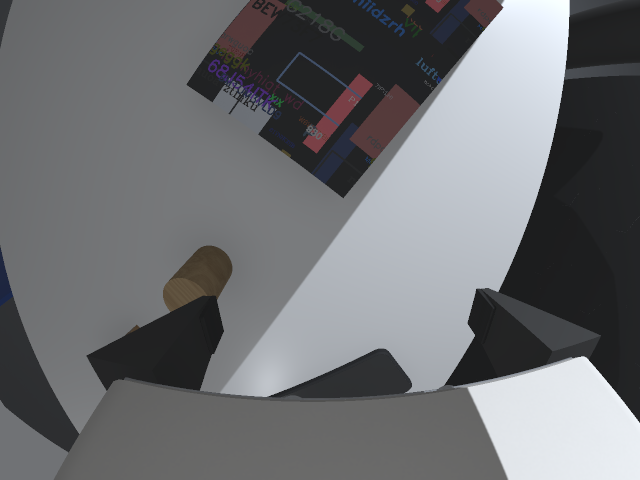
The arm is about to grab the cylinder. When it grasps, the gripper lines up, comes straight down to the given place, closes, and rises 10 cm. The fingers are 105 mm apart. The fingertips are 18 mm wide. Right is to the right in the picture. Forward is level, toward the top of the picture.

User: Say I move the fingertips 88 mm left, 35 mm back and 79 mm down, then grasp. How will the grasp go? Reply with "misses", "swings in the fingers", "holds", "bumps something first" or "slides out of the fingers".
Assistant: holds

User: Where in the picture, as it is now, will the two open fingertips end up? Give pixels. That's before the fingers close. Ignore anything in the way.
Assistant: (154, 284) and (286, 287)

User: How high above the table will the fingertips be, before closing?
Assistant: 35 mm
